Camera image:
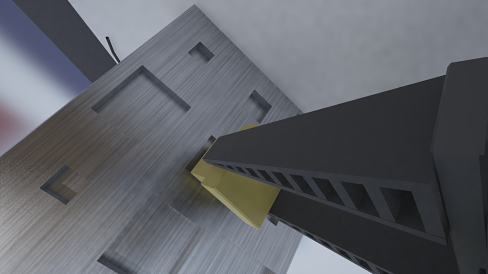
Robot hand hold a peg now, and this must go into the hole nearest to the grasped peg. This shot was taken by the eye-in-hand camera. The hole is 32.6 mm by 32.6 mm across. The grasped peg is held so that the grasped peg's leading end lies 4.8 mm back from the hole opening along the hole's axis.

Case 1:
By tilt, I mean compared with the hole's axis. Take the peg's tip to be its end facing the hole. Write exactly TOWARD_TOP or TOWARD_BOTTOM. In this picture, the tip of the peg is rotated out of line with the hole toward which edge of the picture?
TOWARD_TOP

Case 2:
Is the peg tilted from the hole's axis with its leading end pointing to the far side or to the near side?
near side

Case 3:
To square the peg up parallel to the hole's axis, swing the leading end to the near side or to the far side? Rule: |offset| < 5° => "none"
far side

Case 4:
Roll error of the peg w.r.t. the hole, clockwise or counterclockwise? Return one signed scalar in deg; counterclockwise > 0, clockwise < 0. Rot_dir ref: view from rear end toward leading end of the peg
0
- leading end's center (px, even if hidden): [217, 167]
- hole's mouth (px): [215, 164]
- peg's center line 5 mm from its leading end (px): [221, 168]
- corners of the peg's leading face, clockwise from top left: [217, 138], [240, 163], [218, 196], [191, 172]
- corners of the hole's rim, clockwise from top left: [211, 134], [241, 160], [218, 194], [184, 168]
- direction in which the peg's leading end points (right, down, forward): [-0.64, -0.01, 0.77]
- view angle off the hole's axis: 19°
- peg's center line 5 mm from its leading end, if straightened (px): [220, 167]
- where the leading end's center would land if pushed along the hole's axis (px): [215, 167]
